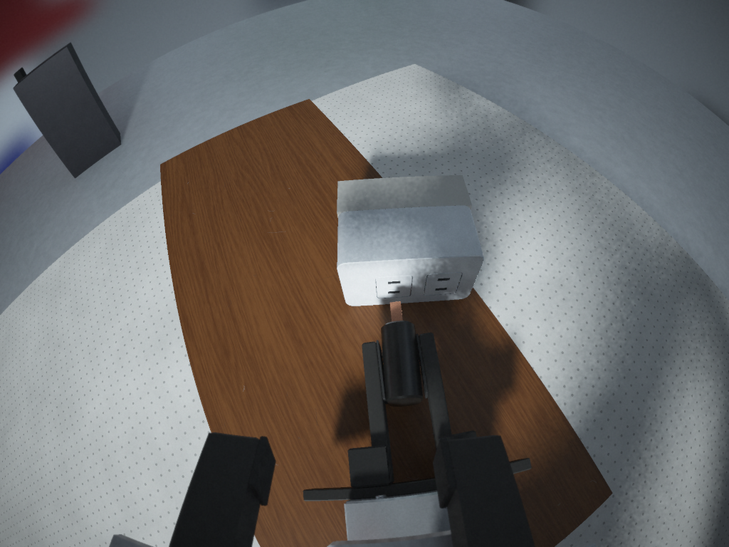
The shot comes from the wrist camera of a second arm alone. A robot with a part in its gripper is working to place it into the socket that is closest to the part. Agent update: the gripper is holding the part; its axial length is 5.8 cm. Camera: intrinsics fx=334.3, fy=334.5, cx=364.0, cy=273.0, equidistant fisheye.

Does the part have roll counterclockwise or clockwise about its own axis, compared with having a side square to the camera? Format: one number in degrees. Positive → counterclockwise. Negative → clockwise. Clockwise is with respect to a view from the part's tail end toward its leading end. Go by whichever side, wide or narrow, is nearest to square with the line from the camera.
1

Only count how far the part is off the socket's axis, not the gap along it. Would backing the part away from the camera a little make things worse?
No

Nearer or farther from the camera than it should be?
nearer

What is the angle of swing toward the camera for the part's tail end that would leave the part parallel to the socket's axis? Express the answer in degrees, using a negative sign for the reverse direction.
0

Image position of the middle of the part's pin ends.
[395, 306]

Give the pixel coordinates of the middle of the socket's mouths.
[394, 287]

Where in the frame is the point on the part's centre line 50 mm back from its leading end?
[403, 388]

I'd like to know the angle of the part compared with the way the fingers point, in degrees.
4°

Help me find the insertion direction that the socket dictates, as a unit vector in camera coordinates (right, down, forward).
[-0.03, -0.85, 0.52]

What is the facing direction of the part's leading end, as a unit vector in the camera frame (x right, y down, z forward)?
[-0.05, -0.85, 0.52]

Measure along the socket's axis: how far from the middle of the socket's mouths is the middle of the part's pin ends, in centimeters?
1.6 cm

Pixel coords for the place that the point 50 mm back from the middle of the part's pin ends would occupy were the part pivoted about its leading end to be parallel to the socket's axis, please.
[402, 388]

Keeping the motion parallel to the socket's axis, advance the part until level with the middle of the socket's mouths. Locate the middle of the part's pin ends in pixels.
[394, 284]
